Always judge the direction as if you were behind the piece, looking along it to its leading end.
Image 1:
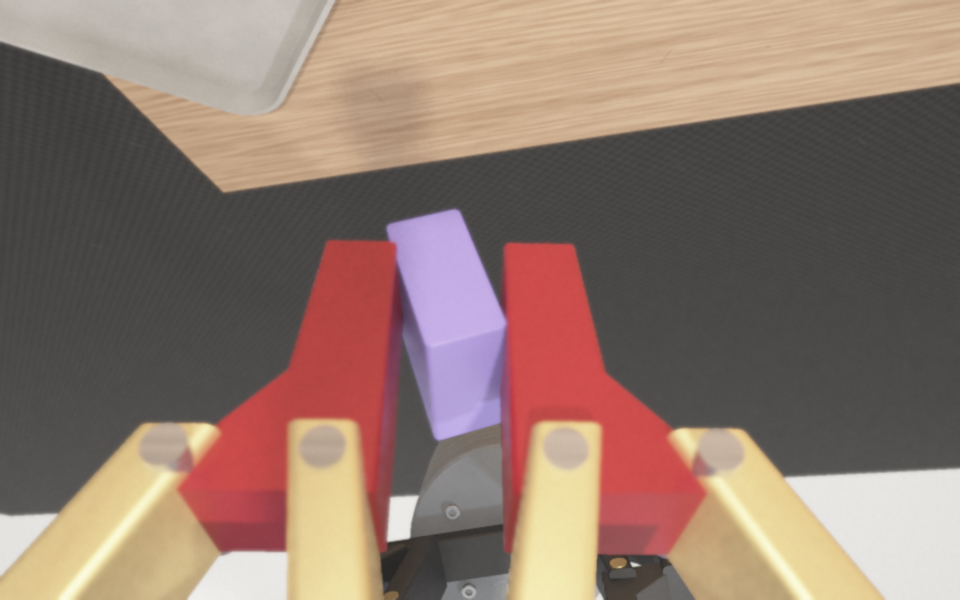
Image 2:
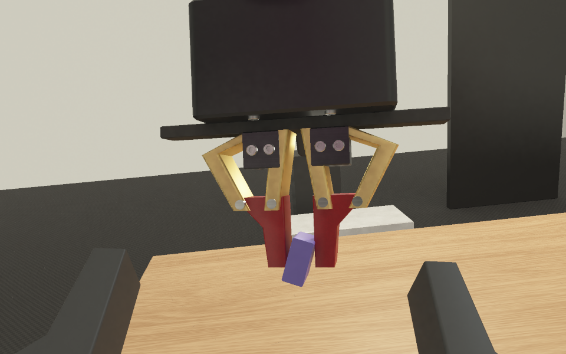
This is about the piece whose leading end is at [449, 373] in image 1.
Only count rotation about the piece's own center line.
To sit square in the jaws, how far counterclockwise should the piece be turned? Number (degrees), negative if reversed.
-17
